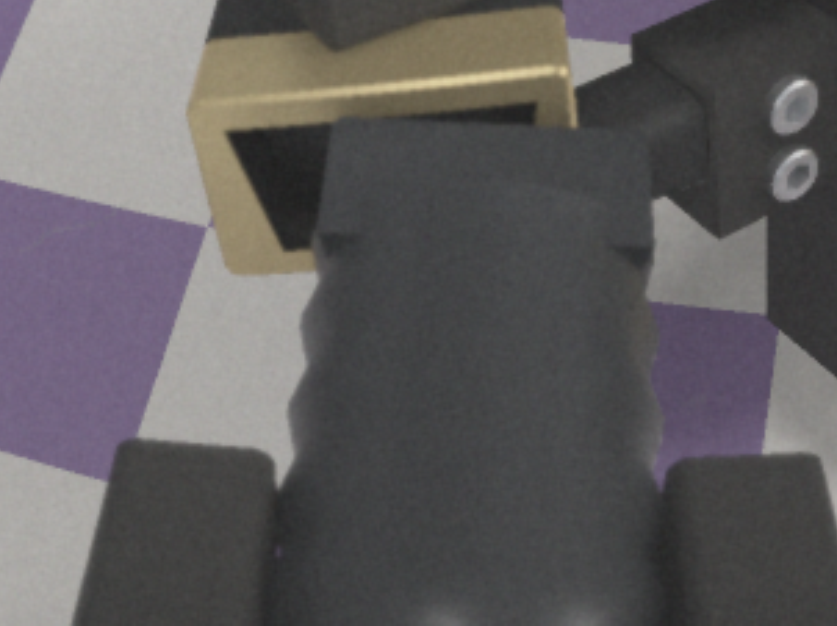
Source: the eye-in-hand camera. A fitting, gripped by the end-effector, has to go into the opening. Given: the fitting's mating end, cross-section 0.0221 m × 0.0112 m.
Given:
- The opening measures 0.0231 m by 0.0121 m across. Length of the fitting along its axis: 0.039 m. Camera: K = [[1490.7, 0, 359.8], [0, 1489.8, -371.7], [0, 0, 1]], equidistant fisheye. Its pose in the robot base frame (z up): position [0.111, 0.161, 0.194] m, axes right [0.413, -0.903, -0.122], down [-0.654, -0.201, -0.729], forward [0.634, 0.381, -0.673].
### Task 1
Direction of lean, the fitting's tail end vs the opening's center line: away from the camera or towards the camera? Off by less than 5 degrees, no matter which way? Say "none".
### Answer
Away
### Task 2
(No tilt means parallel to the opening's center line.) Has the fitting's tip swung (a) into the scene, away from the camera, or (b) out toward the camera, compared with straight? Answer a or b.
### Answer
b
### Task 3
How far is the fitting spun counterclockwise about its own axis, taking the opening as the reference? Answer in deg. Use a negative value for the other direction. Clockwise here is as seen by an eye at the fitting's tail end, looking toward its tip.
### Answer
-9.3
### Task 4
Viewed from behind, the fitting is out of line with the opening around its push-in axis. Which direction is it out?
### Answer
Clockwise
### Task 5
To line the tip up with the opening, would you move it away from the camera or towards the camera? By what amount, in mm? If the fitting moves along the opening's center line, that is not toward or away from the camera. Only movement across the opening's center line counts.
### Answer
Away, 2.2 mm
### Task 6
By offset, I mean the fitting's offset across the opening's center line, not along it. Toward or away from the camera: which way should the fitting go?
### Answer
Away from the camera
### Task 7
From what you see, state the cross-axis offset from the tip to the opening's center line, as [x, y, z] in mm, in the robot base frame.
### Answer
[-3.6, 6.3, -1.4]
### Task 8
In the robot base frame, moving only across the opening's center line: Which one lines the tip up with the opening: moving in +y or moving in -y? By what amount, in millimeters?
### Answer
+y, 6.3 mm
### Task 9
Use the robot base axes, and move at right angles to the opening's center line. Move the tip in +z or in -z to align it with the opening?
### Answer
-z
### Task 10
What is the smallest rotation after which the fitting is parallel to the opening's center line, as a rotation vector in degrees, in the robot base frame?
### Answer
[-4, 12, 3]
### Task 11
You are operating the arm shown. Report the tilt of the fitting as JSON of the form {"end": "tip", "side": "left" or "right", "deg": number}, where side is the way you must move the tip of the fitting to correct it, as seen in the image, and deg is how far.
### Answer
{"end": "tip", "side": "left", "deg": 2.1}
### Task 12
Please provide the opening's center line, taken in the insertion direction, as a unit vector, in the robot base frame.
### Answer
[0.81, 0.37, -0.45]
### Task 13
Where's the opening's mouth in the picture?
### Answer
[390, 182]
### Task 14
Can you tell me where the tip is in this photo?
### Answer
[486, 172]
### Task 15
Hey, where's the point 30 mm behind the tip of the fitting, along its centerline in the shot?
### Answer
[469, 538]
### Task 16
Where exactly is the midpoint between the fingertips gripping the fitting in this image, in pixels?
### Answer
[466, 521]
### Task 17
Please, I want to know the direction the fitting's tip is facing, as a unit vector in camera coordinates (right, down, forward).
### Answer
[0.09, -0.48, 0.87]
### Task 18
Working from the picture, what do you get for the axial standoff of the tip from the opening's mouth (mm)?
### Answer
1.6 mm
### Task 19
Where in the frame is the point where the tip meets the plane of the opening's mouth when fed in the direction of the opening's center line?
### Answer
[486, 159]
